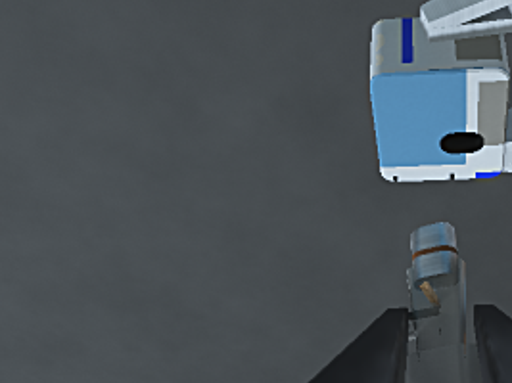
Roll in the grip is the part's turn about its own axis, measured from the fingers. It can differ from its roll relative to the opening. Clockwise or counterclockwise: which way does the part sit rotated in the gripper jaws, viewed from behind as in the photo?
Counterclockwise

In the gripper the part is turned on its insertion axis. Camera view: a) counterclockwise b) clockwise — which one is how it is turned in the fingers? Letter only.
a

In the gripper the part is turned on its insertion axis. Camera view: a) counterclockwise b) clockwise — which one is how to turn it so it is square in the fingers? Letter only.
b

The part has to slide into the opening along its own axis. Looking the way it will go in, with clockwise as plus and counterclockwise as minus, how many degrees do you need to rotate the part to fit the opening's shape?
+16.7°

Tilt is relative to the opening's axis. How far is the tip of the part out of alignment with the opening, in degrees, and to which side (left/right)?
1.5 degrees, left

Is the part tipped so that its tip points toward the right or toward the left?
Its tip points toward the left.

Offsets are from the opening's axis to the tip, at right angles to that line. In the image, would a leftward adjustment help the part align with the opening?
No

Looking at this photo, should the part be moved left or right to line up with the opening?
It should be moved right.

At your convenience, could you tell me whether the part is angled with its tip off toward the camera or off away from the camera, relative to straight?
Toward

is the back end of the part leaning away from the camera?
yes

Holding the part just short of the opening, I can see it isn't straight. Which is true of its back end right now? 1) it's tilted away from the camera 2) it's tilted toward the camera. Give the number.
1

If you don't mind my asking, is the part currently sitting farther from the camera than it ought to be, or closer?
closer
